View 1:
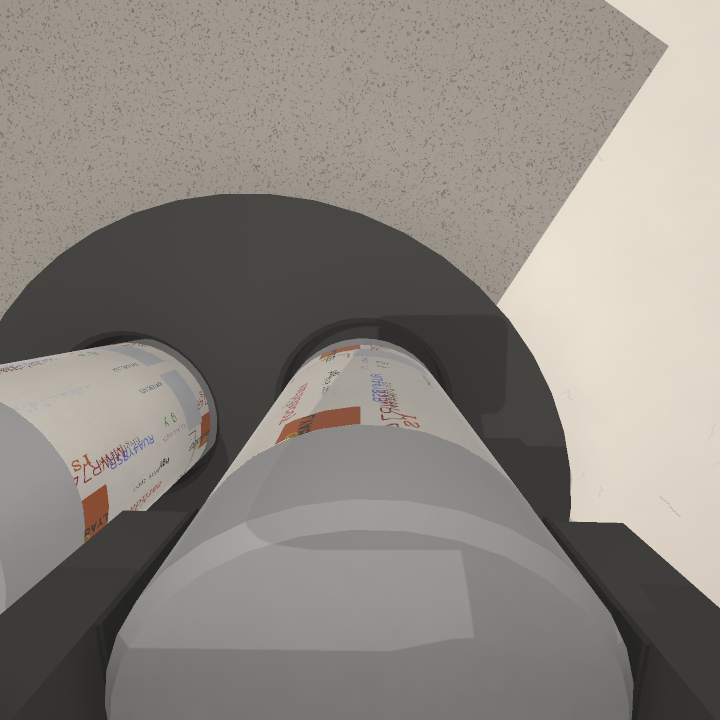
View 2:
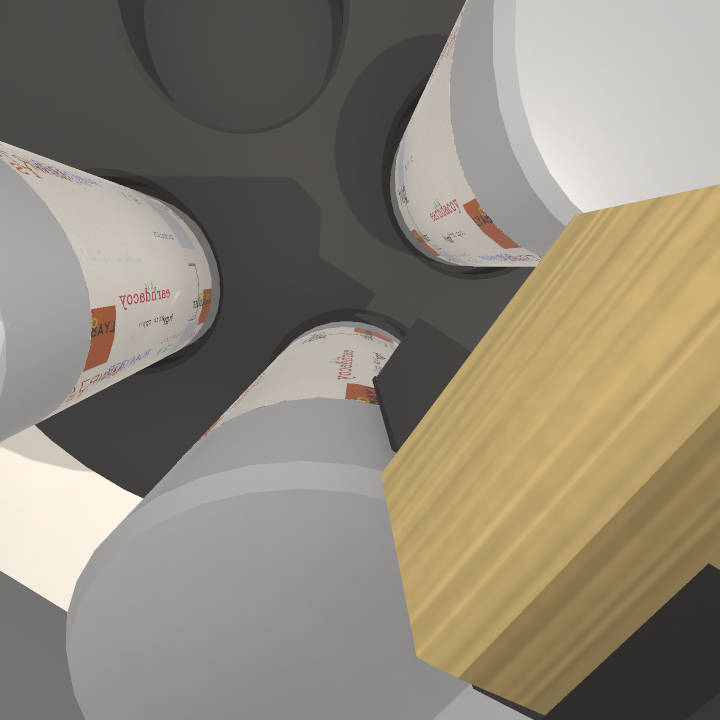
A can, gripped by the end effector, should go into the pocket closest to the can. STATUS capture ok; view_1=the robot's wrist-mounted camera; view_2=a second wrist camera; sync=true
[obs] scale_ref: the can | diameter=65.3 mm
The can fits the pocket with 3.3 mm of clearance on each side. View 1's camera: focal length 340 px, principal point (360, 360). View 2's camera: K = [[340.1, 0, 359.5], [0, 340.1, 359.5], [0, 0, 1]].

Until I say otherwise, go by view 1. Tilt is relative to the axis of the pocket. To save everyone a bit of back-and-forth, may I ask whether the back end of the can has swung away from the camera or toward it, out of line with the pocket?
Away

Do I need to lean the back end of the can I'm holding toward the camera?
Yes.

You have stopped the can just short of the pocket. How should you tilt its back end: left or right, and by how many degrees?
Left, 2°

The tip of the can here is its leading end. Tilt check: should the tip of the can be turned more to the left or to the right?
right

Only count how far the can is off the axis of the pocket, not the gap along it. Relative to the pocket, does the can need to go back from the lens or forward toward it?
Forward toward the lens, 2.0 mm.

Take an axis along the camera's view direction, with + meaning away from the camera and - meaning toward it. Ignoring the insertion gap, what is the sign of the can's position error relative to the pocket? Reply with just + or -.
+
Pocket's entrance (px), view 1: (363, 408)
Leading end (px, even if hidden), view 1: (363, 415)
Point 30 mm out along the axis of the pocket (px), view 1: (361, 436)
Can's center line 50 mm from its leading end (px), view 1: (364, 487)
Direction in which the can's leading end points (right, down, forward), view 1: [0.00, -0.23, 0.97]
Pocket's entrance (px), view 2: (351, 397)
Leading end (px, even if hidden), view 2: (347, 398)
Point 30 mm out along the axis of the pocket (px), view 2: (353, 429)
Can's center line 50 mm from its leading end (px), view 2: (339, 464)
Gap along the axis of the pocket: 3.5 mm
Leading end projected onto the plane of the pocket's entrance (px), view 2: (347, 394)
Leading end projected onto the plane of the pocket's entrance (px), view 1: (363, 412)
